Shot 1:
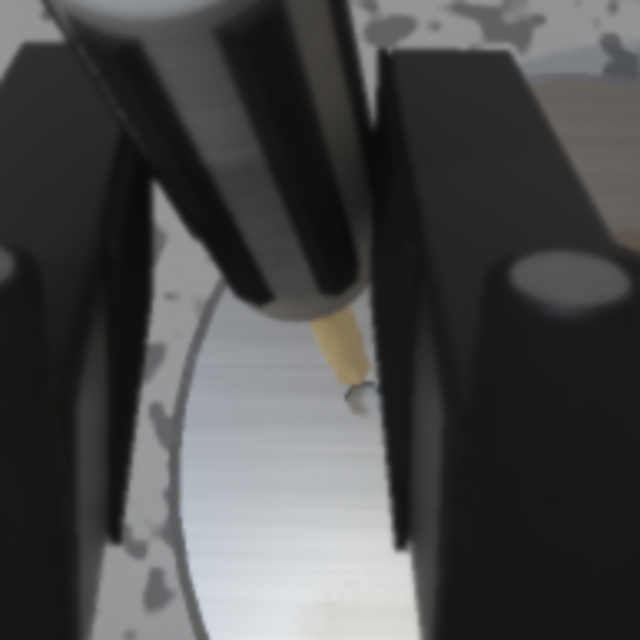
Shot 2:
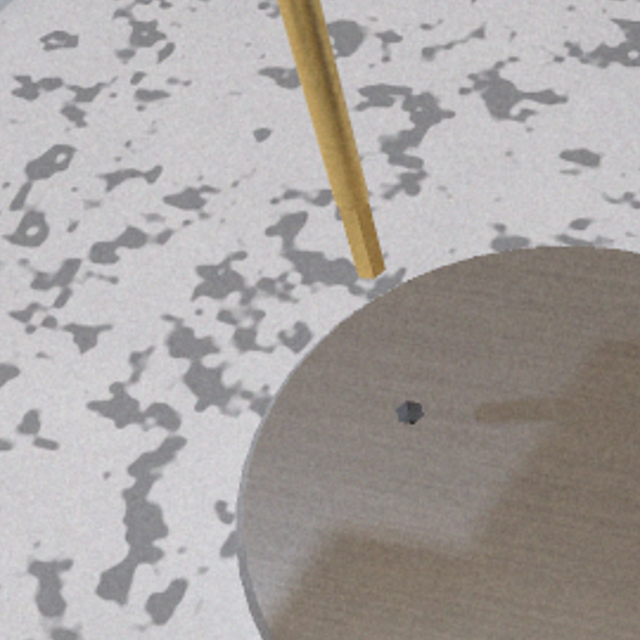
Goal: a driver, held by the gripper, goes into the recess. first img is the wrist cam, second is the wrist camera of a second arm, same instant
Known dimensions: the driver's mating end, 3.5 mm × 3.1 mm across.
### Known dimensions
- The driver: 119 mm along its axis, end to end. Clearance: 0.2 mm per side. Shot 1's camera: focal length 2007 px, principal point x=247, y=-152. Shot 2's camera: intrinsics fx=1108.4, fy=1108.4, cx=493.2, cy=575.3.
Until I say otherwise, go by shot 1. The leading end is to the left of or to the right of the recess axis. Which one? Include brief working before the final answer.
Leading end at x=351, y=367, recess at x=363, y=397
Gap along the axis ≈ 27.2 mm
Pushed straight in, it lands at x=353, y=408
Its miss has a component of 10.6 px to the left
Scale that way ≈ 9.88 px/mm
Offset = 10.6 / 9.88 = 1.1 mm
So: Left

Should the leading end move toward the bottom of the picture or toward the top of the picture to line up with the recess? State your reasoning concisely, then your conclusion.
Leading end at x=351, y=367, recess at x=363, y=397
Gap along the axis ≈ 27.2 mm
Pushed straight in, it lands at x=353, y=408
Its miss has a component of 10.4 px toward the bottom of the picture
Scale that way ≈ 10.15 px/mm
Offset = 10.4 / 10.15 = 1.0 mm
So: Up

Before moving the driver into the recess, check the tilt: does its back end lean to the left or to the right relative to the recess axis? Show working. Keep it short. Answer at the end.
Leading end at x=351, y=367
50 mm back along its center line: x=304, y=252
If it were straight, that would be at x=345, y=252
The difference has a component of 40.7 px to the left
At about 15.17 px/mm, that's 40.7 / 15.17 = 2.7 mm
Its back end leans asin(2.7 / 50) = 3° that way, so its leading end points to the right
So: Left
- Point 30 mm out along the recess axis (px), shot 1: x=362, y=350
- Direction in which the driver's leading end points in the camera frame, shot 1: [0.11, 0.39, 0.91]
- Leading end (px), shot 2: x=370, y=269
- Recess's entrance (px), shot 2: x=410, y=412
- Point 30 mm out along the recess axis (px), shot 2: x=379, y=245
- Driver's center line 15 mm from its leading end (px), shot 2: x=341, y=158
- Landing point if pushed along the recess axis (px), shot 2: x=400, y=417
